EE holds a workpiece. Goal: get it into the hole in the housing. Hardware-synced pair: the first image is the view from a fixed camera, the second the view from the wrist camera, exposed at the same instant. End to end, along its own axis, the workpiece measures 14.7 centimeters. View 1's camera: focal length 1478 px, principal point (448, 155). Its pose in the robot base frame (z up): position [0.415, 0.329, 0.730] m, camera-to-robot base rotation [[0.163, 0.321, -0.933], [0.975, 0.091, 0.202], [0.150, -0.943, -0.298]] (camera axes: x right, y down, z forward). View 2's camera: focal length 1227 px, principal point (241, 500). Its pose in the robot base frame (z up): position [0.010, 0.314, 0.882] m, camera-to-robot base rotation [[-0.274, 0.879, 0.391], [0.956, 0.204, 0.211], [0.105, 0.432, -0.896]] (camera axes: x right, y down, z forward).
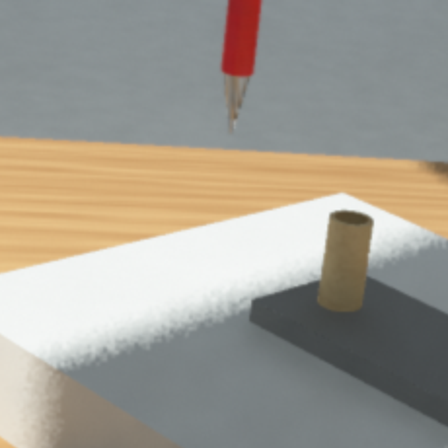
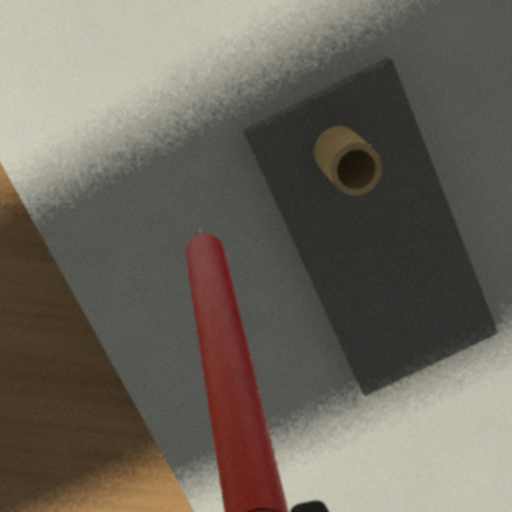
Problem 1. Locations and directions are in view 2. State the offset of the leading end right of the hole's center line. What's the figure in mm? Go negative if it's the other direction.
-39.0
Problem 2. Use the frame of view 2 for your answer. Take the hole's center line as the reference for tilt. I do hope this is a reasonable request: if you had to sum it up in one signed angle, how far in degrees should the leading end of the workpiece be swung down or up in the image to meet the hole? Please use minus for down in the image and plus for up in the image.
-3°
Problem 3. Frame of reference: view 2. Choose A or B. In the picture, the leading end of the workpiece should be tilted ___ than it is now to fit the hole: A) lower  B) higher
A
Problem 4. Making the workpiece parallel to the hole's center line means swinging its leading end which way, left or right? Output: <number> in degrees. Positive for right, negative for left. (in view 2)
-1
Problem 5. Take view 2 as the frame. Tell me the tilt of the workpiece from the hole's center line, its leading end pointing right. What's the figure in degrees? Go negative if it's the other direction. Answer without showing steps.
1
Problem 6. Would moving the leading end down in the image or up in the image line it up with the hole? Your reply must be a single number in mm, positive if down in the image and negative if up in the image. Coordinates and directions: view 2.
-7.3
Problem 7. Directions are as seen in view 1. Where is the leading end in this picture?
(230, 132)
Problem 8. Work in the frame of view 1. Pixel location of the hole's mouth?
(351, 218)
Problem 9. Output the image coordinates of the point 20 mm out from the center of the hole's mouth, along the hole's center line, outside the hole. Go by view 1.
(361, 147)
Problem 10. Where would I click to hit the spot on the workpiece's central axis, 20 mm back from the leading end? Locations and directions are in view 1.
(238, 55)
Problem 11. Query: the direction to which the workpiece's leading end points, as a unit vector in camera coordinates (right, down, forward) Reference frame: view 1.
[-0.15, 0.93, 0.35]
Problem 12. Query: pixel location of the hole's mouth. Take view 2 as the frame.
(356, 169)
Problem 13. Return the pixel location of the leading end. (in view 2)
(200, 230)
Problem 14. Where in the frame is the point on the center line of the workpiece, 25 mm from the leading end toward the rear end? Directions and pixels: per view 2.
(207, 265)
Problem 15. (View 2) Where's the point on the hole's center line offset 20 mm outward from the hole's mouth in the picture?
(373, 186)
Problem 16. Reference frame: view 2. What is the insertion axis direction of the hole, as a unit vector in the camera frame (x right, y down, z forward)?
[-0.11, -0.43, 0.90]
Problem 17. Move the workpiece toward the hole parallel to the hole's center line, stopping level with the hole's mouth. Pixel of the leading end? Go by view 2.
(191, 204)
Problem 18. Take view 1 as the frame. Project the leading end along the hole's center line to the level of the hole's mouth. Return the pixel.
(219, 231)
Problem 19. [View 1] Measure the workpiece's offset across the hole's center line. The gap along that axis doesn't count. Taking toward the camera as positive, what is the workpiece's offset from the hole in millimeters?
21.5 mm
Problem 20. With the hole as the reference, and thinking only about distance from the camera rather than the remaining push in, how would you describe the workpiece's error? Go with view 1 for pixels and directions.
Closer to the camera than the target
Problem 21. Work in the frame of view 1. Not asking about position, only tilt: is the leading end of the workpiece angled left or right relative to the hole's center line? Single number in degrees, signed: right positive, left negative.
0
